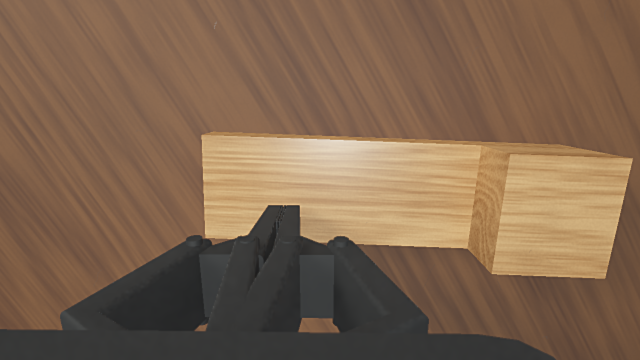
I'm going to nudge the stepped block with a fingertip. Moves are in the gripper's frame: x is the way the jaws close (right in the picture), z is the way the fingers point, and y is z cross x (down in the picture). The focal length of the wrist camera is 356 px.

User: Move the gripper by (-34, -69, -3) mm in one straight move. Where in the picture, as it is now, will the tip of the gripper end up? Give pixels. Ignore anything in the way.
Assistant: (181, 45)

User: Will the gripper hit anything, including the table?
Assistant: No
